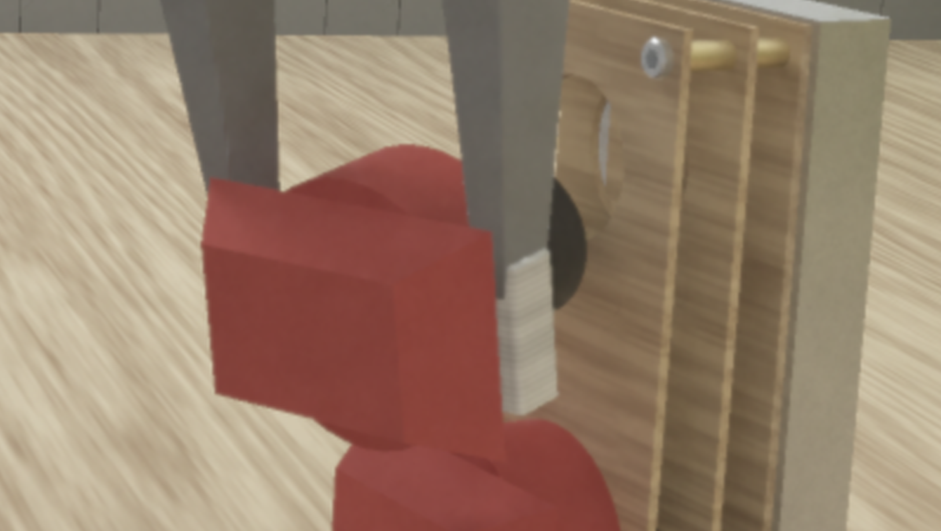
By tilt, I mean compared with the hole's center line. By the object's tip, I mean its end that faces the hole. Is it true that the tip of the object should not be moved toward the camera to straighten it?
No
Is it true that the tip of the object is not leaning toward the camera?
Yes
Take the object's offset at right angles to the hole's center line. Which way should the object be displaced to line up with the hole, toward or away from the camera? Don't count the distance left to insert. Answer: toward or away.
toward
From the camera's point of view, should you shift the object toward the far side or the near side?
The near side
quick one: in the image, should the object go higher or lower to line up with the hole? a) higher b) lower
a
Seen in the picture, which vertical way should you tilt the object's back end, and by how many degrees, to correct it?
Up, 13.5°
